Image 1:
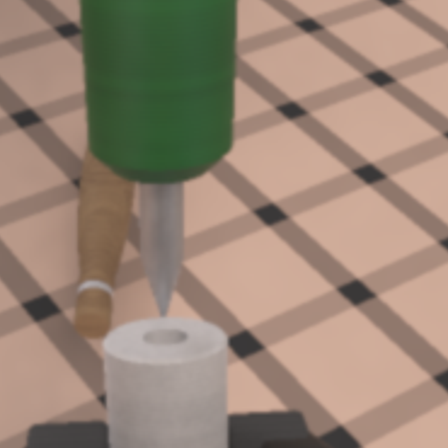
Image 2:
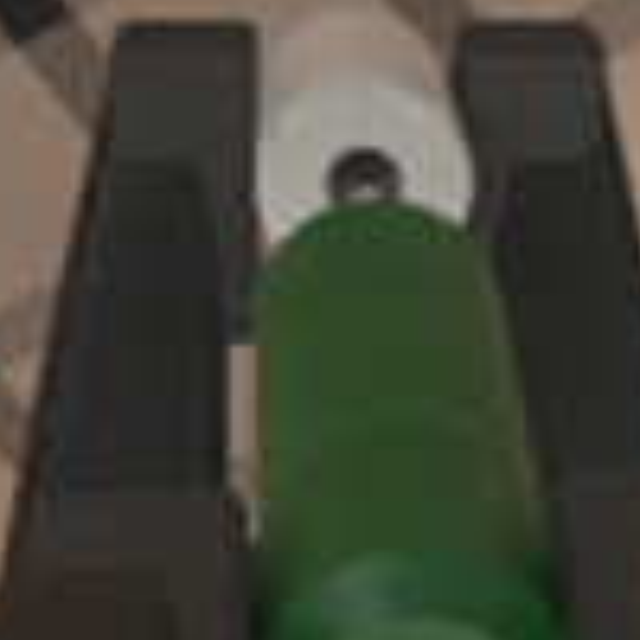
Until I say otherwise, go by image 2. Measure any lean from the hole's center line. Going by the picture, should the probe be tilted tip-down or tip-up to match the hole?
tip-down

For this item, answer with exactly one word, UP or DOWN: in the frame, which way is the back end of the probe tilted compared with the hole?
DOWN
